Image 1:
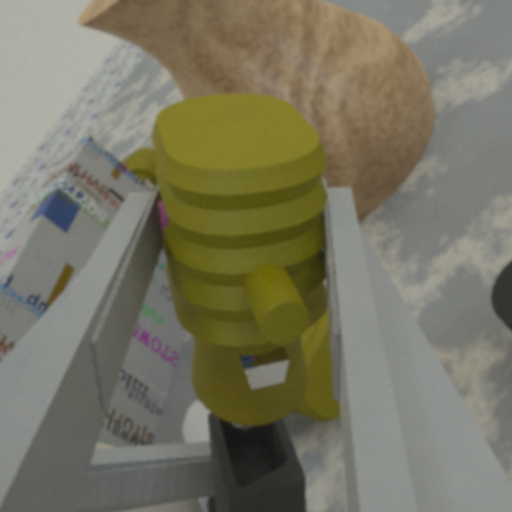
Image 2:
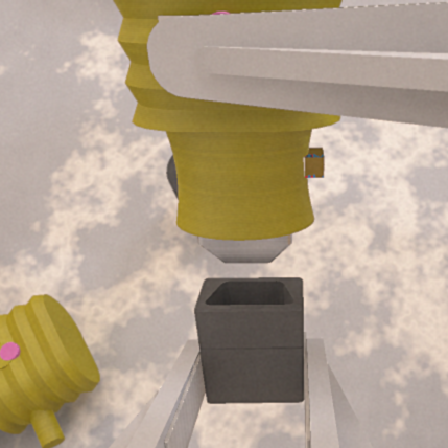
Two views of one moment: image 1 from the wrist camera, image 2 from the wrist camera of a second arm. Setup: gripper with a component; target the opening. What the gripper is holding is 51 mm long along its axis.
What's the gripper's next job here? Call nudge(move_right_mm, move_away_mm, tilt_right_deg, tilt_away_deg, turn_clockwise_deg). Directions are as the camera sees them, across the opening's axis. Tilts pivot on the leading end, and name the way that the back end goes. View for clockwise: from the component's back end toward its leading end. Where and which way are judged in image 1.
nudge(0.0, 0.0, 0, 0, 0)

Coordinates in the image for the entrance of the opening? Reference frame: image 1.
(253, 443)

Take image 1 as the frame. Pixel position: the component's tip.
(251, 408)

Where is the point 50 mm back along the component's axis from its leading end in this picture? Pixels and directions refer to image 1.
(235, 135)

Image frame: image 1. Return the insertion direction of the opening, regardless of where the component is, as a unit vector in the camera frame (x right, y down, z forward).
[0.00, 0.93, 0.38]

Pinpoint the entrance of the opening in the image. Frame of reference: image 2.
(251, 292)

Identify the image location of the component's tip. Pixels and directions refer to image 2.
(248, 257)

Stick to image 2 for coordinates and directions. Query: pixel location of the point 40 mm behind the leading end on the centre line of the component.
(231, 17)

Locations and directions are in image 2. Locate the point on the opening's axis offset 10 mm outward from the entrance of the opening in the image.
(248, 246)

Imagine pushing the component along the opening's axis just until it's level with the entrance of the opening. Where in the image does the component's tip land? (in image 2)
(251, 292)

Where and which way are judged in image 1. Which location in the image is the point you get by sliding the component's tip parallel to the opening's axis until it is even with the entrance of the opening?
(253, 443)

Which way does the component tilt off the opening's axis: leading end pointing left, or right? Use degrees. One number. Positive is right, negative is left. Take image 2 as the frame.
0
